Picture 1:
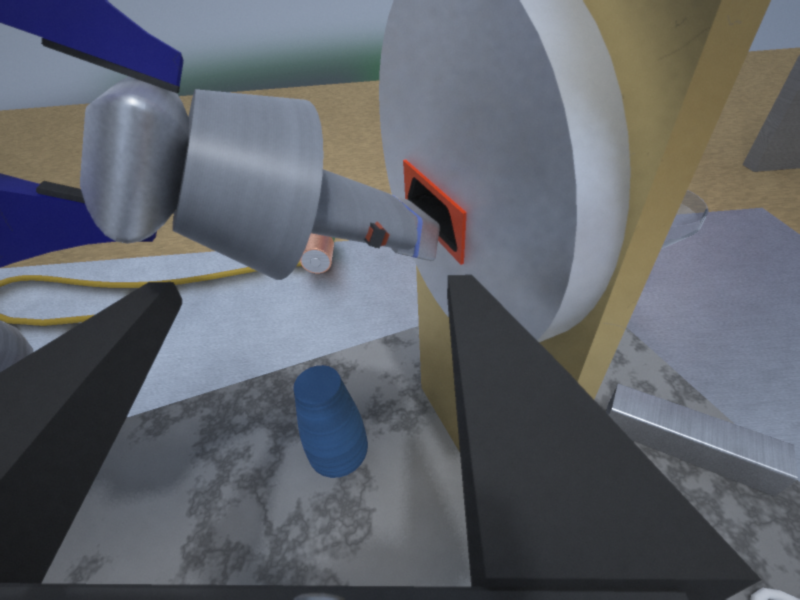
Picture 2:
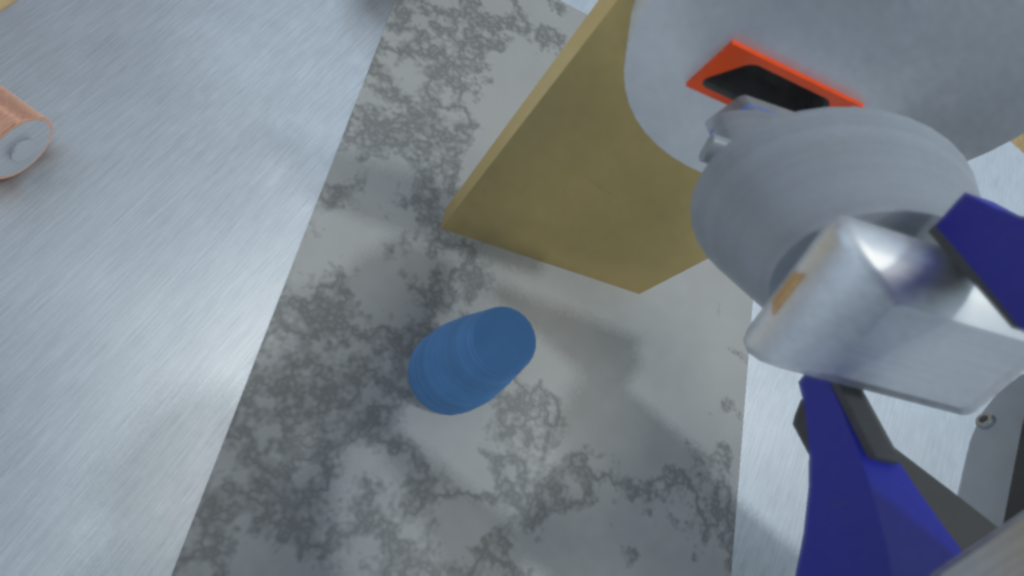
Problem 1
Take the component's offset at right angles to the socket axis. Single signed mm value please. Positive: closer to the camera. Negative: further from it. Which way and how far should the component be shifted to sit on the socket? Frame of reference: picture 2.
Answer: 4
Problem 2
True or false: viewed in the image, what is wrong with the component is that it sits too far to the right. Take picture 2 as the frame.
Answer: False
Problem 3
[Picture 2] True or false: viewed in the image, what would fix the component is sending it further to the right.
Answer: True
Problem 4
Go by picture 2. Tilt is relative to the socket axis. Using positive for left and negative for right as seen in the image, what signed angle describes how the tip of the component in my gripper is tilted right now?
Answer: 17°
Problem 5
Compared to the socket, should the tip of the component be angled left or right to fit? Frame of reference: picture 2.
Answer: Right.
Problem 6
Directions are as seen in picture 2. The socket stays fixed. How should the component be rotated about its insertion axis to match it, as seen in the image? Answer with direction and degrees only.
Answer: clockwise 7 degrees
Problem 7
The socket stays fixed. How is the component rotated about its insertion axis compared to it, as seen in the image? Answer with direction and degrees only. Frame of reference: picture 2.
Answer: counterclockwise 7 degrees
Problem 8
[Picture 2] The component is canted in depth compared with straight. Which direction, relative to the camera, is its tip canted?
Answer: Away from the camera
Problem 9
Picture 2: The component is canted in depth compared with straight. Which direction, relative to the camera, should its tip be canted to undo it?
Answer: Toward the camera
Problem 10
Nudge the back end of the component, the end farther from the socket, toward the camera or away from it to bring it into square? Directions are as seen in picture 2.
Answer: Away from it
